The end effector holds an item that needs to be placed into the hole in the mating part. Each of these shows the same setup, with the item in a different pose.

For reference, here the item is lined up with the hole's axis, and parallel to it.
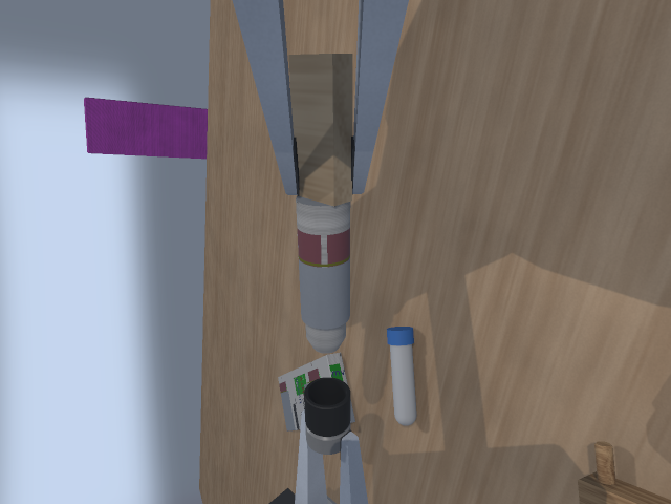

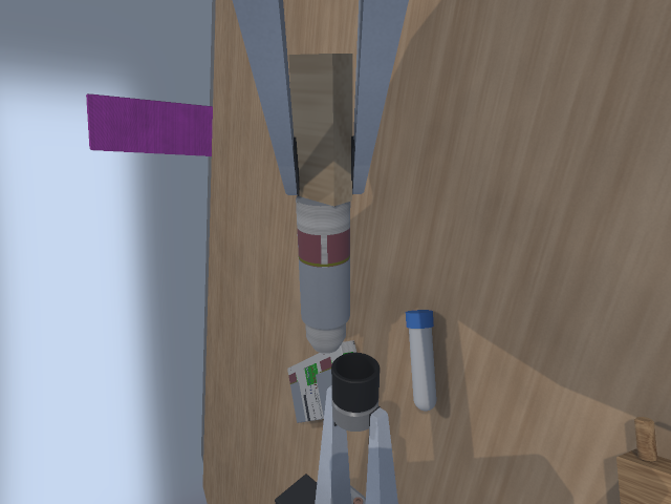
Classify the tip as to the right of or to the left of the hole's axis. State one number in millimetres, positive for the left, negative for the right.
+10.4
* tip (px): (326, 345)
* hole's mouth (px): (355, 366)
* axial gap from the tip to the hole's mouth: 8.4 mm

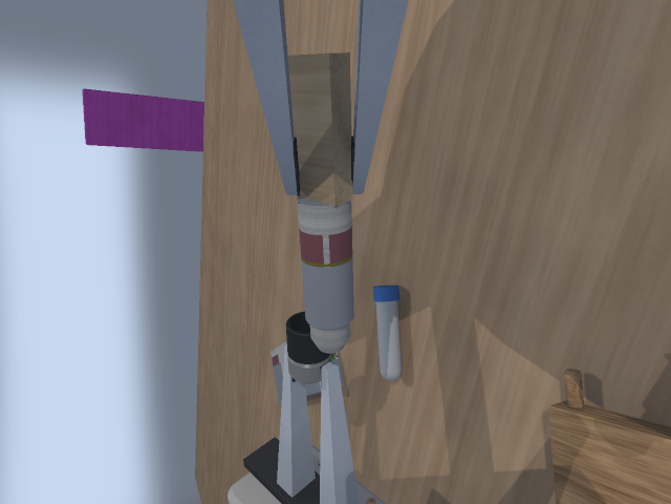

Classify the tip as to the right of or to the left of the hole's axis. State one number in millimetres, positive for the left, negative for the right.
-8.2
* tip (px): (331, 345)
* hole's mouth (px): (308, 322)
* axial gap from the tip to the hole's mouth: 0.3 mm

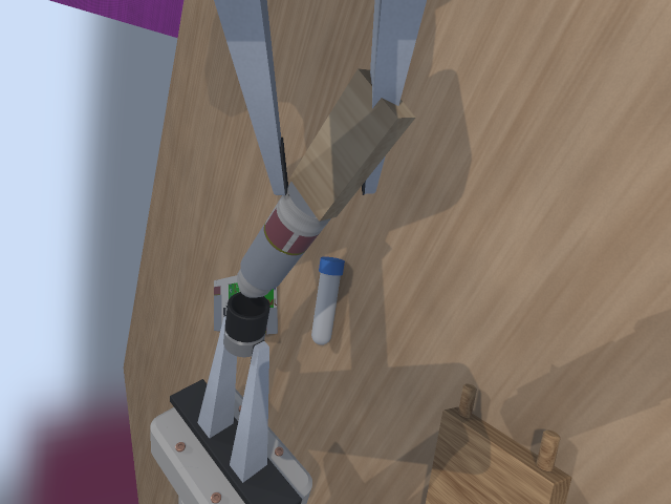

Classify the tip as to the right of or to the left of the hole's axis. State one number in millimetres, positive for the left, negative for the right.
+0.6
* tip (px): (250, 287)
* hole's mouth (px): (249, 304)
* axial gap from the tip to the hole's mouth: 12.1 mm

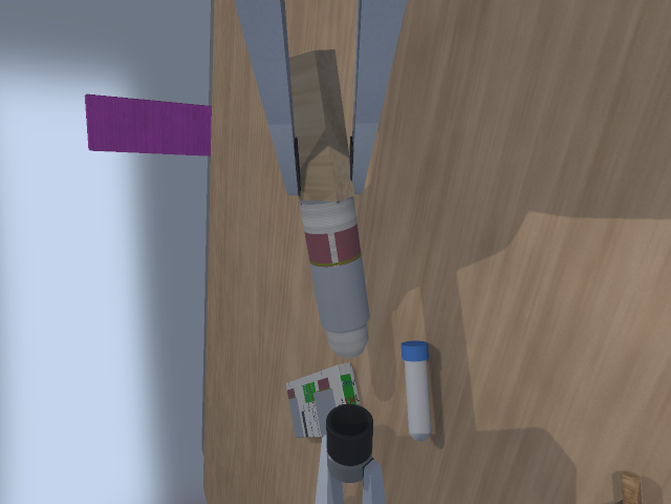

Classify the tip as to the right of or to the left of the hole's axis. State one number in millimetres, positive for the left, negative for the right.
0.0
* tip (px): (350, 350)
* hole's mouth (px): (349, 420)
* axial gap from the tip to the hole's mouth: 29.9 mm

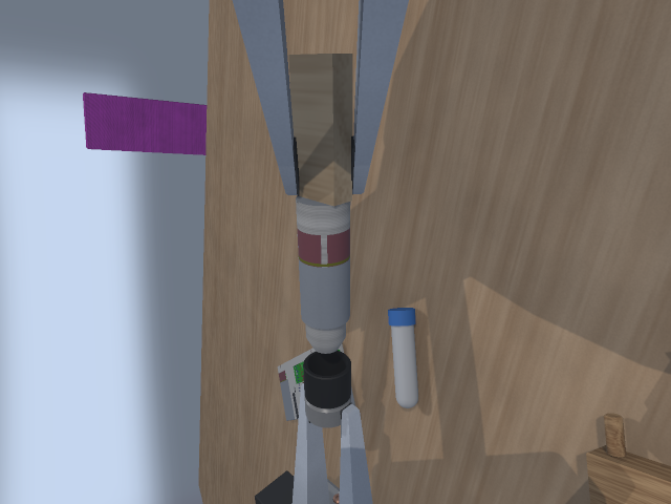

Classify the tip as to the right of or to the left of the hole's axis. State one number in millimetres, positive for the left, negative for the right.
+0.2
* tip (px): (326, 345)
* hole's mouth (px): (327, 362)
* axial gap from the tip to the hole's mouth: 7.5 mm
